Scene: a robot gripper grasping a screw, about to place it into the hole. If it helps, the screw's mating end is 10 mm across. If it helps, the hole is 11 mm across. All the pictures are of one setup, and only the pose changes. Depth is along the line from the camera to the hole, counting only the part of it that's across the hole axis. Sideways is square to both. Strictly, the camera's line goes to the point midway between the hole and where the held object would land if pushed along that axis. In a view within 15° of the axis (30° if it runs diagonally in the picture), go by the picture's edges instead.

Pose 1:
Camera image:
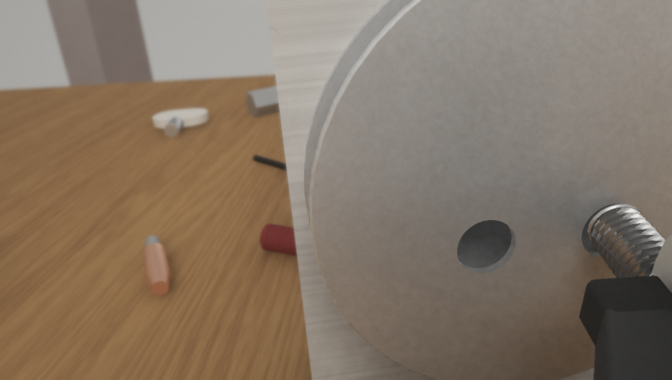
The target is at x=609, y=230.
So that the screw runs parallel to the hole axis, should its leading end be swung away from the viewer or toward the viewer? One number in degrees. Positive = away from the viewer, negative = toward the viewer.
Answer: 0

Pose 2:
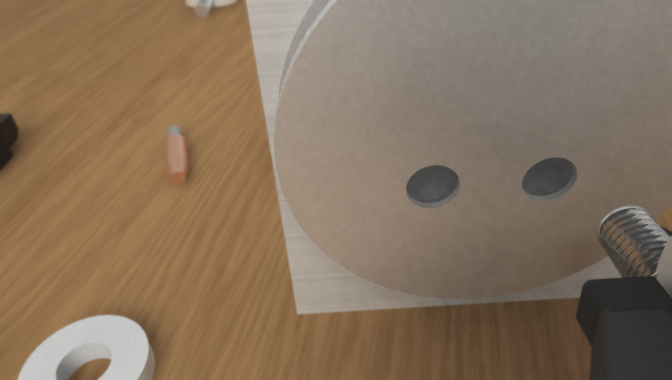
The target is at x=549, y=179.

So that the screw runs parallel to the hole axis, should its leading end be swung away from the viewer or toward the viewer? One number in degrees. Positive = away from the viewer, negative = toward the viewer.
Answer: -8
